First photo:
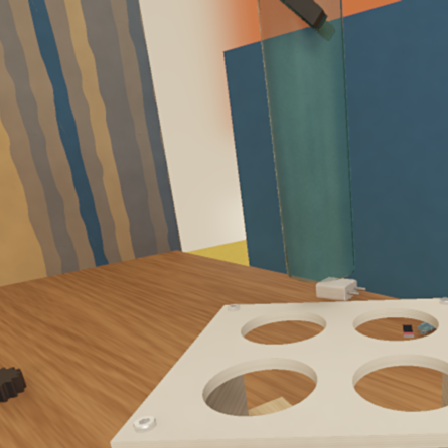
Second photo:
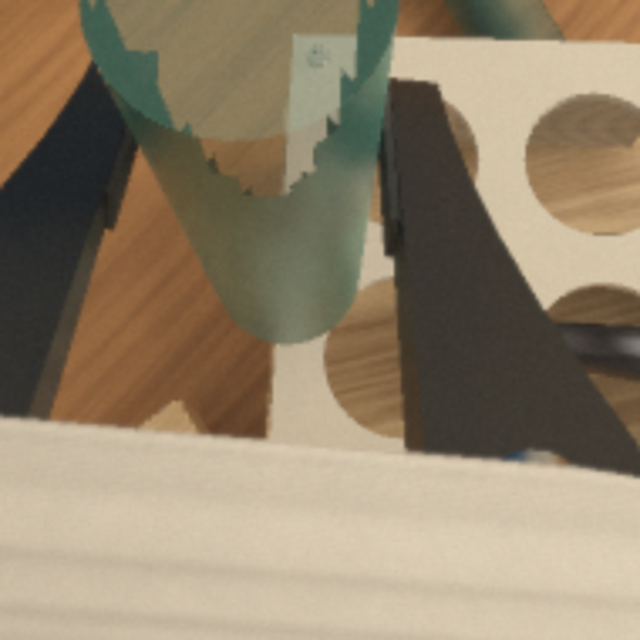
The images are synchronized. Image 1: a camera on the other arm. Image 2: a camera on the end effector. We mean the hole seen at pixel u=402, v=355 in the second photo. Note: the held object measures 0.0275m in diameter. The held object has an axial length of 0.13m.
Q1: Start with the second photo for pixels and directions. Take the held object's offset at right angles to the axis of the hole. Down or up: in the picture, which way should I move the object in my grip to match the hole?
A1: down
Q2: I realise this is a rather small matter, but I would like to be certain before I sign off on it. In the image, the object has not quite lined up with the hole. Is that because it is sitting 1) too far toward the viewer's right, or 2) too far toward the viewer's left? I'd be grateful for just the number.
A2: 2
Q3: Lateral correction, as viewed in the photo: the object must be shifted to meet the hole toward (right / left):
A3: Right
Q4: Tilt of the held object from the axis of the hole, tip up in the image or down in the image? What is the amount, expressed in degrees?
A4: up, 0.9 degrees
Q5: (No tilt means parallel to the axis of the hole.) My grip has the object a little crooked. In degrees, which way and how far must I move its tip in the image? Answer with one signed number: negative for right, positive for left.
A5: -1.8°
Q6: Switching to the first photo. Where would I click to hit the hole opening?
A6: [284, 326]
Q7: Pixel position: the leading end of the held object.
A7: [321, 272]
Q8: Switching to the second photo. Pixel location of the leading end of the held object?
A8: [288, 271]
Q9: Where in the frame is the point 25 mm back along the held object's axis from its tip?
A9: [283, 244]
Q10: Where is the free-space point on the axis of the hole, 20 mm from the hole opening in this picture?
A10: [405, 340]
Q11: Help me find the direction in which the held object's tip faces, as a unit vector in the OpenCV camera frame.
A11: [-0.01, 0.38, 0.92]
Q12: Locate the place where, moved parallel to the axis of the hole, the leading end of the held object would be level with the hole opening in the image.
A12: [292, 285]
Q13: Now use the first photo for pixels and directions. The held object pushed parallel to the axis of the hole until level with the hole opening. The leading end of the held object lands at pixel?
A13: [323, 304]
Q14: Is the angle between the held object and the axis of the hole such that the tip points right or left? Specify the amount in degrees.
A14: right, 1.1 degrees
